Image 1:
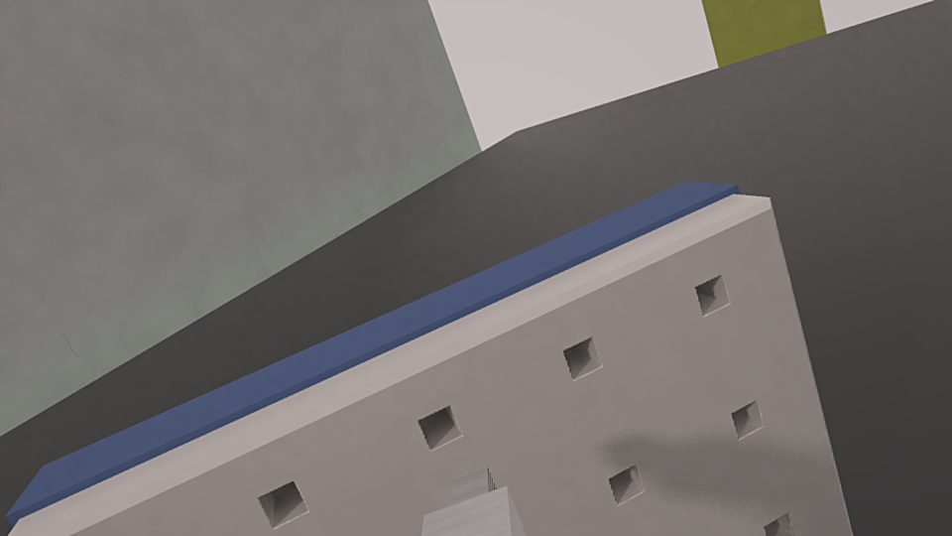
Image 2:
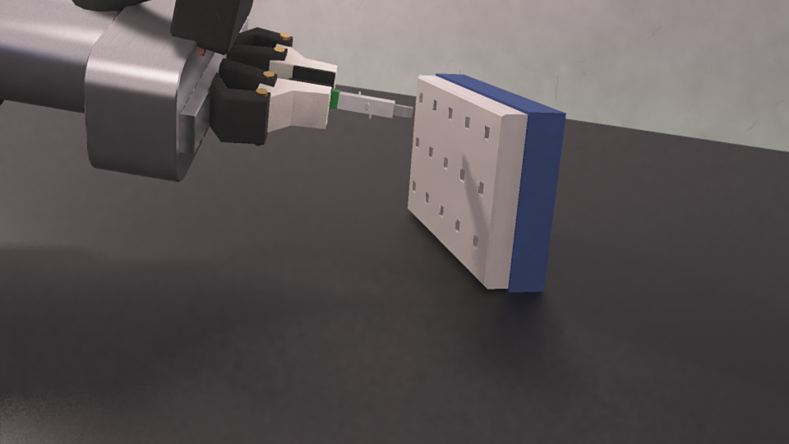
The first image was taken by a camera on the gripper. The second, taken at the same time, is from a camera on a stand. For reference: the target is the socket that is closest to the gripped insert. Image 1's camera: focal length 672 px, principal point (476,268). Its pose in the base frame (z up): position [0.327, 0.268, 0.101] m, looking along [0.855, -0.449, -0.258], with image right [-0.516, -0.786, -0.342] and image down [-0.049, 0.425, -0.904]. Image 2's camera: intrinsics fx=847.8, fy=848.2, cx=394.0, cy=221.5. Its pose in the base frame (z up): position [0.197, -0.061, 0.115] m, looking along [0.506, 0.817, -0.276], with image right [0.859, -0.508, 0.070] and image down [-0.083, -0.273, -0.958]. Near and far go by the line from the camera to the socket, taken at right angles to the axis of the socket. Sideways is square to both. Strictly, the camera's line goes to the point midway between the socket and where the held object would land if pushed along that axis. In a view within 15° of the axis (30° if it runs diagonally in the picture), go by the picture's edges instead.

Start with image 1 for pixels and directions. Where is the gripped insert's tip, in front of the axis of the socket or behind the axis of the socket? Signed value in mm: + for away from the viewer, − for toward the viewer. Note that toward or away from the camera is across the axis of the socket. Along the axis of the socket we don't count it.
0.0

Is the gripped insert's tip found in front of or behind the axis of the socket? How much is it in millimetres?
0.0 mm

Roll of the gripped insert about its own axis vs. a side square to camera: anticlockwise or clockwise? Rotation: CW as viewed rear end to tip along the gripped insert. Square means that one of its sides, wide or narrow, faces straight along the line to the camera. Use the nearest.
anticlockwise

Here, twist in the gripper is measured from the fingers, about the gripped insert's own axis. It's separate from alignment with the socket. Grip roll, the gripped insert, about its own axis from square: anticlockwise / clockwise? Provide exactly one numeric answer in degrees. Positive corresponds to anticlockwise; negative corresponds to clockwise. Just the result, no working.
21
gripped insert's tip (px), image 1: (476,487)
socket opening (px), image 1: (440,428)
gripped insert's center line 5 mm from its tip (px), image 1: (476,511)
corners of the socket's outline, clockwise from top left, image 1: (418,421), (450,405), (462,435), (430,451)
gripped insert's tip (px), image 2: (412,112)
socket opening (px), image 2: (450,113)
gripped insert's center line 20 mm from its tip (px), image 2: (366,104)
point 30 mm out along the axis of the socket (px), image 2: (383,111)
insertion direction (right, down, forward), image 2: [0.97, 0.00, 0.26]
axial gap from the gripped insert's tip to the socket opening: 17.1 mm
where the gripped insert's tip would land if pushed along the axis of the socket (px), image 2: (450,113)
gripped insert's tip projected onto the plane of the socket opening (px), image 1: (441,428)
